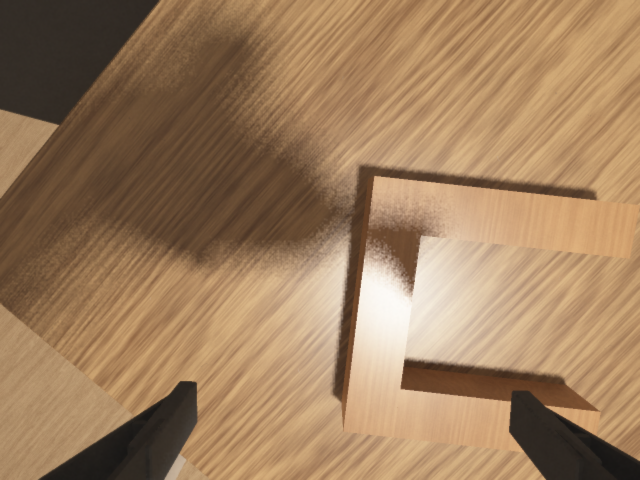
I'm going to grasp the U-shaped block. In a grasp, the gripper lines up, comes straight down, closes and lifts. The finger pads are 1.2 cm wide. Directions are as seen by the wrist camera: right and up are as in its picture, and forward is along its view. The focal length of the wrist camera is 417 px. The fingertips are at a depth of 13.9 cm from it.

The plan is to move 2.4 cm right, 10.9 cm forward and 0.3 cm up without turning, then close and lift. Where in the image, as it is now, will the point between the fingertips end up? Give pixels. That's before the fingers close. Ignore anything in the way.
[379, 328]

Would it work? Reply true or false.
true
